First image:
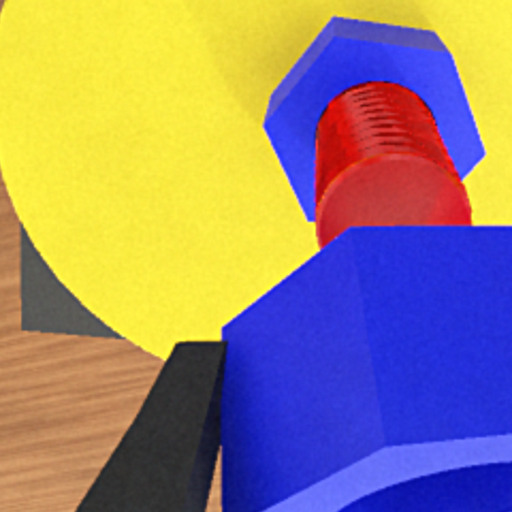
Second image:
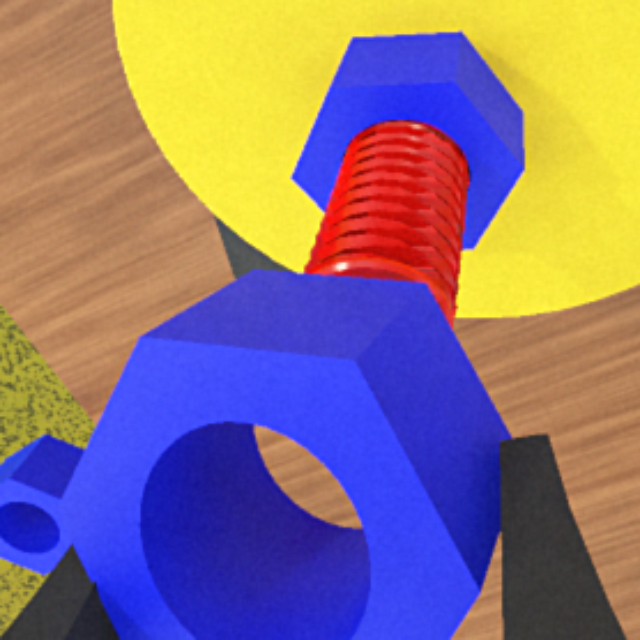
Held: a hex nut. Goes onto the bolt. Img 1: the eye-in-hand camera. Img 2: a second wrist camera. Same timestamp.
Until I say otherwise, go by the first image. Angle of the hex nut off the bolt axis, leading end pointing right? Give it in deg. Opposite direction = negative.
-1
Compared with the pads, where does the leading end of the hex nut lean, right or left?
Left
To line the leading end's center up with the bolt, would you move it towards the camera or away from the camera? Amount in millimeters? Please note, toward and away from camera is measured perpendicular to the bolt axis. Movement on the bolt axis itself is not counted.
Towards, 1.9 mm
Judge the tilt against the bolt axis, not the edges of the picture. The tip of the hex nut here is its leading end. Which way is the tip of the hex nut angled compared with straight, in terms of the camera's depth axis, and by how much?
Toward the camera, 28°
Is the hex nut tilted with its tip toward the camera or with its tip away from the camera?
It's tilted 28° with its tip toward the camera.
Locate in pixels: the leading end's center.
(409, 316)
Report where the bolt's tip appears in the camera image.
(394, 228)
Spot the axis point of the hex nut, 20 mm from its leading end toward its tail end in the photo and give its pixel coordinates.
(448, 499)
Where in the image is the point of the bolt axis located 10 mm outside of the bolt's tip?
(402, 265)
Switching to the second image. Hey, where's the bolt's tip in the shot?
(373, 323)
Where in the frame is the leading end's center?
(342, 430)
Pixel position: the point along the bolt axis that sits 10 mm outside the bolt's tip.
(360, 382)
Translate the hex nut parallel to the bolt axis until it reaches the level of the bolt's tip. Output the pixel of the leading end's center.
(369, 313)
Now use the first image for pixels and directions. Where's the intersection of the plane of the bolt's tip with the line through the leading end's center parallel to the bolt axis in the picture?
(394, 240)
